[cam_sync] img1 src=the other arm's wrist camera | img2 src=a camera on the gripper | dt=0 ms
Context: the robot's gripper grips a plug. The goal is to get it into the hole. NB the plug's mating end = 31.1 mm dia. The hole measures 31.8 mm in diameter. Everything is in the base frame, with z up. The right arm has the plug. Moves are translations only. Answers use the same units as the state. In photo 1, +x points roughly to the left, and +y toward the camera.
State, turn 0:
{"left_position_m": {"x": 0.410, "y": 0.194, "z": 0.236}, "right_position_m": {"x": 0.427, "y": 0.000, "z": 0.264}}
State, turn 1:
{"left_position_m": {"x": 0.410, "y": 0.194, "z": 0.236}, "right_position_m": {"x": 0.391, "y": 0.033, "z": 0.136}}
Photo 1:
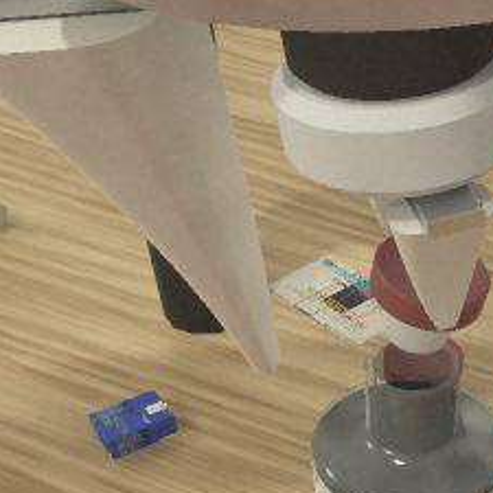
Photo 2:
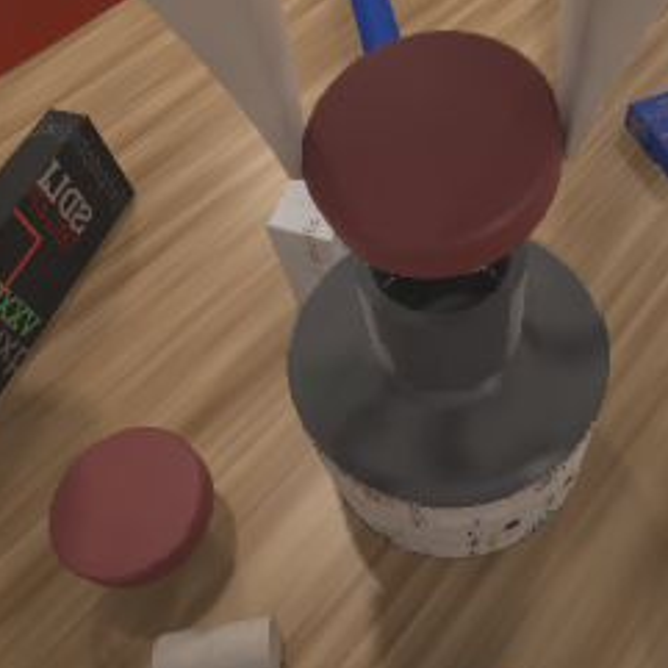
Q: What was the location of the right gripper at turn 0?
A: {"x": 0.427, "y": 0.000, "z": 0.264}
